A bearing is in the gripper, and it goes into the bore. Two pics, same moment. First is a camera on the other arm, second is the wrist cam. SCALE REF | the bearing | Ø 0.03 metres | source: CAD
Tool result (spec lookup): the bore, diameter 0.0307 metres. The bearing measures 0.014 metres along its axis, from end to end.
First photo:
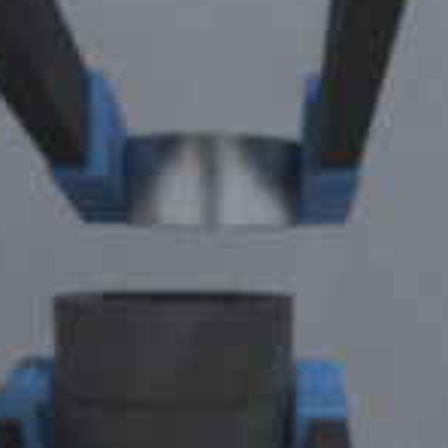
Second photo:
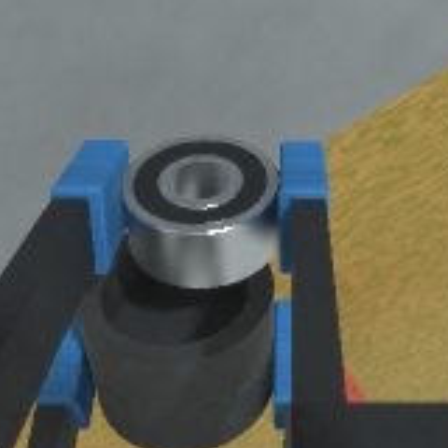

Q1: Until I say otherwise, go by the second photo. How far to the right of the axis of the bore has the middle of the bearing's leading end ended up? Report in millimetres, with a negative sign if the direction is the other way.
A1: +7.0

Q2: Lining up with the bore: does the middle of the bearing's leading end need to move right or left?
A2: left

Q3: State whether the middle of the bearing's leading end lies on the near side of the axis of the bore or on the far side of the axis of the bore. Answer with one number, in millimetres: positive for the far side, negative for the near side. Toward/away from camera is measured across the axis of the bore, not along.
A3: +2.0

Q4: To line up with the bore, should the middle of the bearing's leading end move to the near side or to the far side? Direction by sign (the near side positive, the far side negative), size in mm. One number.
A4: +2.0
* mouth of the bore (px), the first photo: x=175, y=296
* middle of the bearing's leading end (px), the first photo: x=213, y=227
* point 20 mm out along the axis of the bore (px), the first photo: x=172, y=174
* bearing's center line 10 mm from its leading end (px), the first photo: x=213, y=166
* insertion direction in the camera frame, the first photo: [-0.01, 0.98, 0.20]
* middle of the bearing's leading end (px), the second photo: x=205, y=233
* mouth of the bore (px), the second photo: x=175, y=285
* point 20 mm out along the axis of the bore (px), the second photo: x=166, y=212
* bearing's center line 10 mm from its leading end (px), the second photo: x=202, y=195
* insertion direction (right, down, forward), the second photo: [-0.02, 0.77, 0.64]
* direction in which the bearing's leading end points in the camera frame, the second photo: [-0.02, 0.77, 0.64]
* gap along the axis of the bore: 11.7 mm
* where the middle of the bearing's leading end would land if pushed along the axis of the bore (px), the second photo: x=208, y=274
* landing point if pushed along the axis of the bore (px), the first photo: x=214, y=295
